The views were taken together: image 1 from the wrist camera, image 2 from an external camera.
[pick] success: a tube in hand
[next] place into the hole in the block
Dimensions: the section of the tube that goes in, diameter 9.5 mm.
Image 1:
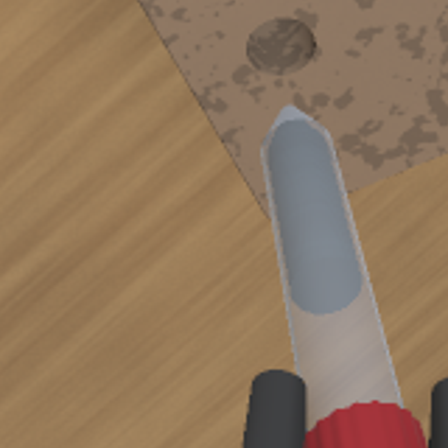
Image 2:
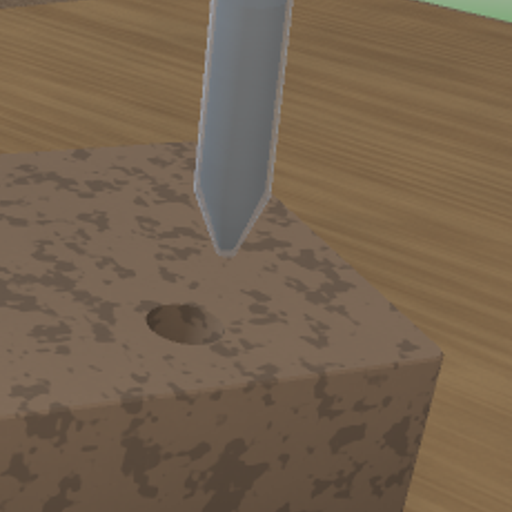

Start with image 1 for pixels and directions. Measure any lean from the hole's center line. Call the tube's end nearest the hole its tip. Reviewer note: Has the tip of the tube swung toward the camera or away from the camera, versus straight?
The tip has swung 4° away from the camera.
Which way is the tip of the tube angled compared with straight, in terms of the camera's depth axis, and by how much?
Away from the camera, 4°
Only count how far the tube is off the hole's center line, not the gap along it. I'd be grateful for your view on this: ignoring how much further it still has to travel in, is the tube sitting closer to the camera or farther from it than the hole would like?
farther
